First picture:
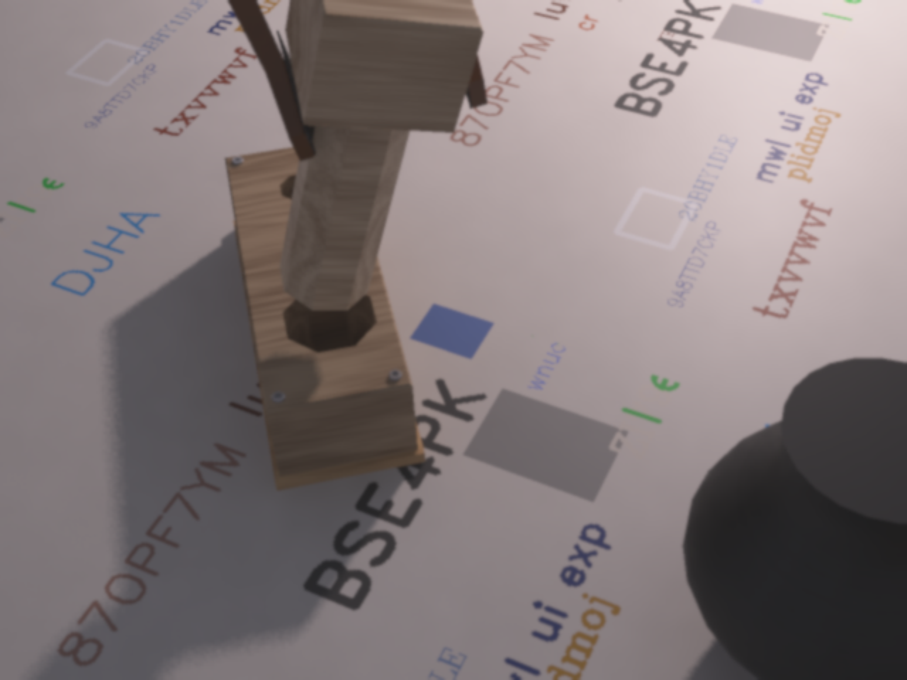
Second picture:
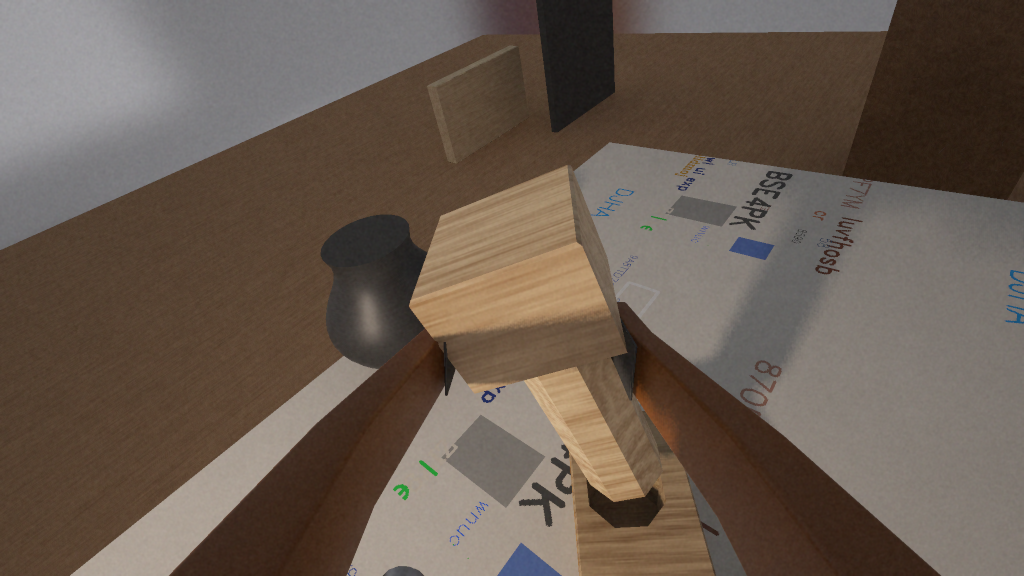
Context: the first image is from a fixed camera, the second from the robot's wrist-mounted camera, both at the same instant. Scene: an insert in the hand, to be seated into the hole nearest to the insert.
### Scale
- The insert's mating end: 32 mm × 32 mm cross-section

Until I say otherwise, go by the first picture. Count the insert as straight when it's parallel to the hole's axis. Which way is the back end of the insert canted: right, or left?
It's canted right.

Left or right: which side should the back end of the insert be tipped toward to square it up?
Left
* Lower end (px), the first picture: (323, 279)
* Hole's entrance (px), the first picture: (329, 317)
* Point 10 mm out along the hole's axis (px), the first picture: (326, 299)
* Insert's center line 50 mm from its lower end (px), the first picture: (346, 179)
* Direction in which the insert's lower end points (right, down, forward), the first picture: [-0.24, 0.65, 0.72]
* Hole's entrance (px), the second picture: (624, 488)
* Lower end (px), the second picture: (623, 464)
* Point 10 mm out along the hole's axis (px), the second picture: (624, 478)
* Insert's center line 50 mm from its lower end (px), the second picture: (587, 396)
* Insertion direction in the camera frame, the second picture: [0.17, 0.75, 0.64]
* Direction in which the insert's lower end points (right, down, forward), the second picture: [0.42, 0.73, 0.54]
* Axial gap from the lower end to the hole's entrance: 21.4 mm
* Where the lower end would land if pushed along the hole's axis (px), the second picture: (624, 487)
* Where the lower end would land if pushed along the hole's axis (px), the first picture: (329, 318)

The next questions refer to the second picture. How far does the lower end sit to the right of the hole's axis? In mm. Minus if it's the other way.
0.0
